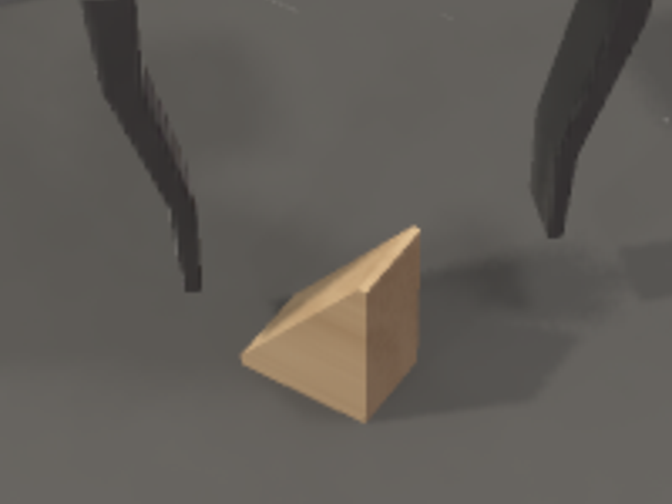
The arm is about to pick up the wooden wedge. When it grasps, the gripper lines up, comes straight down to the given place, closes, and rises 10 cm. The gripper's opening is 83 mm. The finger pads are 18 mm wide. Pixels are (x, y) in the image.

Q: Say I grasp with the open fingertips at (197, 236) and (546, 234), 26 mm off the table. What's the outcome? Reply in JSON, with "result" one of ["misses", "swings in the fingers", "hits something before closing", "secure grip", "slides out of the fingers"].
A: {"result": "slides out of the fingers"}
